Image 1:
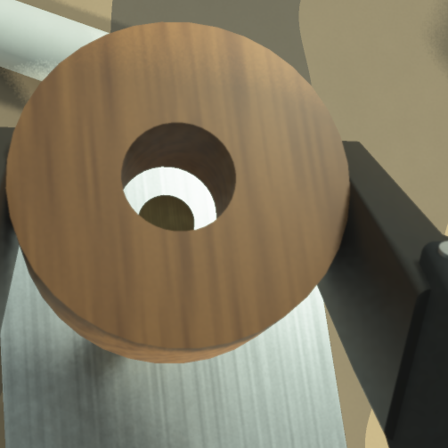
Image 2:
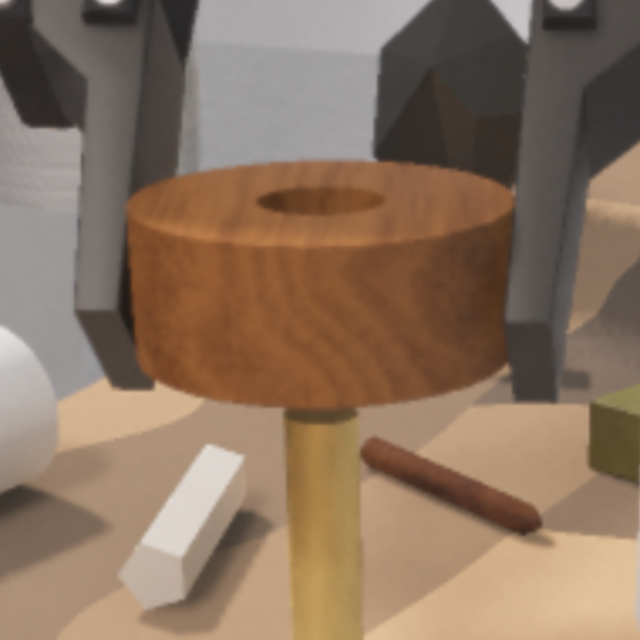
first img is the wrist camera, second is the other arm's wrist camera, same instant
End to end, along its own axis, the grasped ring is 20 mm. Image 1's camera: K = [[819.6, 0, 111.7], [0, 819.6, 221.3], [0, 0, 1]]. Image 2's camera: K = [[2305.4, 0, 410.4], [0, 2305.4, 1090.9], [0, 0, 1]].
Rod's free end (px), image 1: (166, 222)
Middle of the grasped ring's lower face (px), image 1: (166, 214)
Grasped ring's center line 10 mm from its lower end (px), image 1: (172, 196)
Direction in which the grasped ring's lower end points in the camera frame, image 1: [-0.03, 0.27, 0.96]
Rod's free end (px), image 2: (321, 413)
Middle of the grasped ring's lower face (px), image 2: (325, 353)
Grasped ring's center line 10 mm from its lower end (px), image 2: (323, 277)
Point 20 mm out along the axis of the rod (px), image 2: (316, 262)
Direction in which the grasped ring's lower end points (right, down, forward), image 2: [0.01, 0.84, 0.55]
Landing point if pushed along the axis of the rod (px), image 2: (326, 411)
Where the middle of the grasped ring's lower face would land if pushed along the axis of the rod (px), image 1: (162, 226)
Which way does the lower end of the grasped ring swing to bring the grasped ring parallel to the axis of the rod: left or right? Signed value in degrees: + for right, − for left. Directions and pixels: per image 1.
0
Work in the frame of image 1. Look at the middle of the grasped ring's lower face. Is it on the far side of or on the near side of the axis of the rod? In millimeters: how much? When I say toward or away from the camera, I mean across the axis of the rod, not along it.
Near side, 1 mm
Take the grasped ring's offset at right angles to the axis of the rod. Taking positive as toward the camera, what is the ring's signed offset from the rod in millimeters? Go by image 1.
+1 mm
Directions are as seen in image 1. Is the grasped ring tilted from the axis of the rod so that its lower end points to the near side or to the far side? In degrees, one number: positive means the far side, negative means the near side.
0
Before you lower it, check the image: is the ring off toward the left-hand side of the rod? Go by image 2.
No
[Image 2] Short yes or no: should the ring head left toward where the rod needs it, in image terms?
Yes
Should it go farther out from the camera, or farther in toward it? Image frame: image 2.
Farther in toward the camera, 1 mm.
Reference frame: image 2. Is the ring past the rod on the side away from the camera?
Yes
